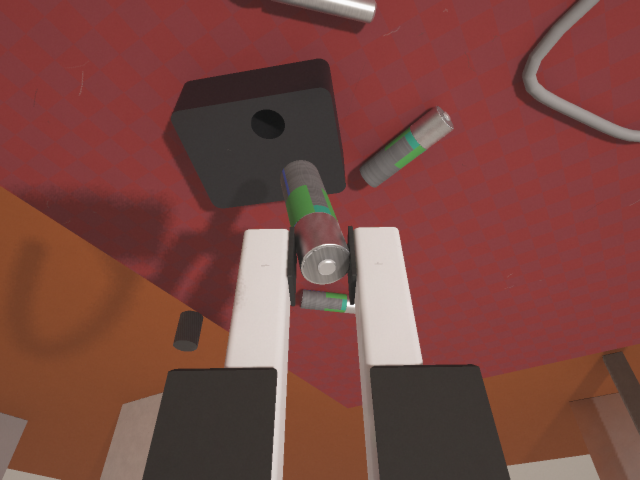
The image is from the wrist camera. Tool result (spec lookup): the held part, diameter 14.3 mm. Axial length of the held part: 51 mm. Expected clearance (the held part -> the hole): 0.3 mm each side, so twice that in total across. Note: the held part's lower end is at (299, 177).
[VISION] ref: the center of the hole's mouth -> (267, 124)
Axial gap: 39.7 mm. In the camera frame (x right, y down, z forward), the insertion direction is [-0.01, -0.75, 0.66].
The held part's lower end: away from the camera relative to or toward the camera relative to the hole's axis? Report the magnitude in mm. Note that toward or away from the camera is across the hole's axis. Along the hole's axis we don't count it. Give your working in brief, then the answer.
Tip at (299, 177), hole at (267, 124)
Gap along the axis ≈ 39.7 mm
Pushed straight in, it lands at (301, 117)
Its miss has a component of 11.1 px toward the camera
Scale that way ≈ 2.03 px/mm
Offset = 11.1 / 2.03 = 5.5 mm
Final answer: Toward, 5.5 mm
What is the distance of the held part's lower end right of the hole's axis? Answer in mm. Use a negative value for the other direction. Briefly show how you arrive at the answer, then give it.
Tip at (299, 177), hole at (267, 124)
Gap along the axis ≈ 39.7 mm
Pushed straight in, it lands at (301, 117)
Its miss has a component of 32.9 px right
Scale that way ≈ 2.34 px/mm
Offset = 32.9 / 2.34 = 14.1 mm
Final answer: 14.1
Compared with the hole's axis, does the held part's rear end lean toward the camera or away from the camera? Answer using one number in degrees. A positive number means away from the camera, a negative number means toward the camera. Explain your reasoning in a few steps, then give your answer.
Tip at (299, 177)
50 mm back along its center line: (326, 265)
If it were straight, that would be at (295, 291)
The difference has a component of 23.2 px toward the camera
At about 2.16 px/mm, that's 23.2 / 2.16 = 10.7 mm
Its rear end leans asin(10.7 / 50) = 12° that way, so its tip points away from the camera
Final answer: -12
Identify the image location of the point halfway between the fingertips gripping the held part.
(321, 242)
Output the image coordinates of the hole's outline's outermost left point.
(250, 122)
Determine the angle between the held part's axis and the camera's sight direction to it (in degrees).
30°
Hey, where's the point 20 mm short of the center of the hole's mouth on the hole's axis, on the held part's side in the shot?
(264, 152)
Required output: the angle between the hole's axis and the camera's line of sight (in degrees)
34°
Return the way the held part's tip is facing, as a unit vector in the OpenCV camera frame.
[-0.19, -0.59, 0.78]
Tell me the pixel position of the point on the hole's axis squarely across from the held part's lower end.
(260, 185)
